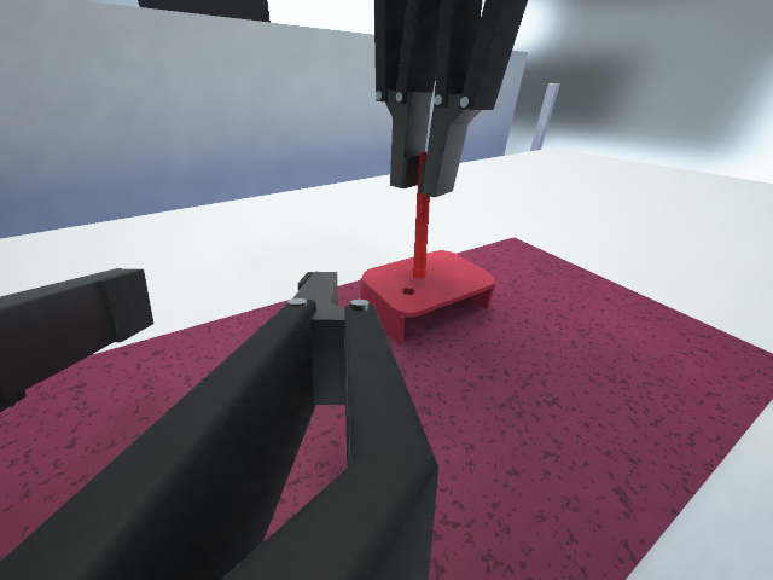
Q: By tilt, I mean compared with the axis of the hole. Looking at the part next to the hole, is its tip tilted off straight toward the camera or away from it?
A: Its tip is tilted off toward the camera.

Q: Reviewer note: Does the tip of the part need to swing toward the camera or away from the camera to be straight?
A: The tip needs to swing 20° away from the camera.

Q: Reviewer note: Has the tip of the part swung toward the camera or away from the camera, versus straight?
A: The tip has swung 20° toward the camera.

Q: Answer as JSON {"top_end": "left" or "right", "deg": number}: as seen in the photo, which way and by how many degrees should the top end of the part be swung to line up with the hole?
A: {"top_end": "right", "deg": 3}

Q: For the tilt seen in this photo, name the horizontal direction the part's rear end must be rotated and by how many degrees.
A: Right, 3°

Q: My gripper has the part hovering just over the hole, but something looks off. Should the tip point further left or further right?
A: Further left.

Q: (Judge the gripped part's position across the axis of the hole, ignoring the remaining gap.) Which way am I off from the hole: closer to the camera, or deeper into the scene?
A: Deeper into the scene.

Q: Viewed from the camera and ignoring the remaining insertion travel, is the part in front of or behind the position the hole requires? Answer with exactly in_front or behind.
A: behind

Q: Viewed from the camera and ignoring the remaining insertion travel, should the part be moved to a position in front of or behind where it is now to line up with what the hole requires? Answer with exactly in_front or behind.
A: in_front

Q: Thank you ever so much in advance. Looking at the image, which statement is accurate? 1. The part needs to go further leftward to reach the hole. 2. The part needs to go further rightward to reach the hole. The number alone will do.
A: 1

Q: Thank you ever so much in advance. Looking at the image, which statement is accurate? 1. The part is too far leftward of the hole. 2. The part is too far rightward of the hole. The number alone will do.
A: 2

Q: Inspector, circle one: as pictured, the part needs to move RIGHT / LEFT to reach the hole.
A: Left
